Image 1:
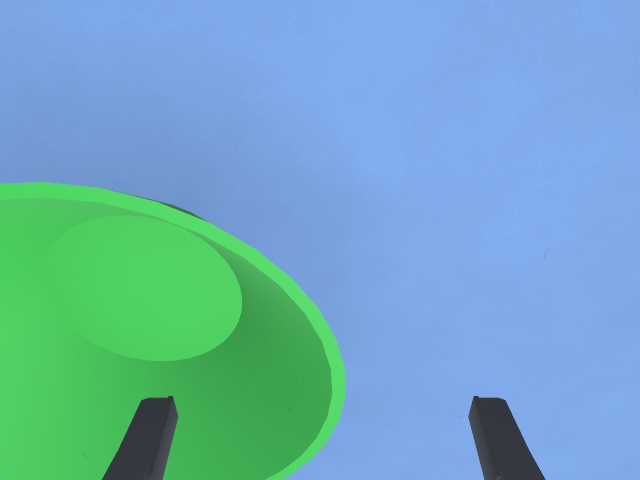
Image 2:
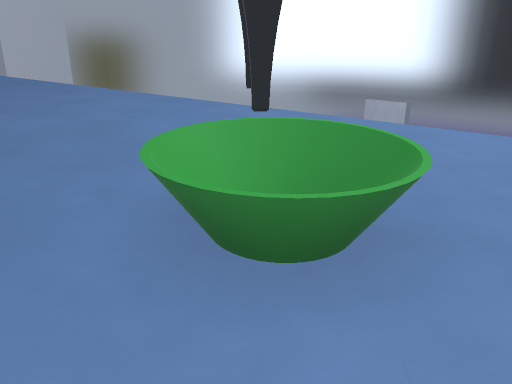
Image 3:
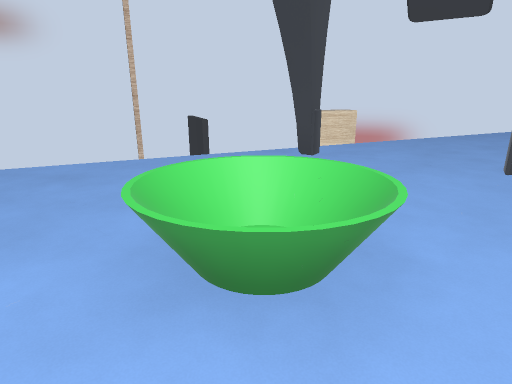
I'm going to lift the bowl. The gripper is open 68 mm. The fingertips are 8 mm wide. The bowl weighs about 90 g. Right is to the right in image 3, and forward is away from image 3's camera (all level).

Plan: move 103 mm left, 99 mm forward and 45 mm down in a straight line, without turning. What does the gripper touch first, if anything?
The bowl
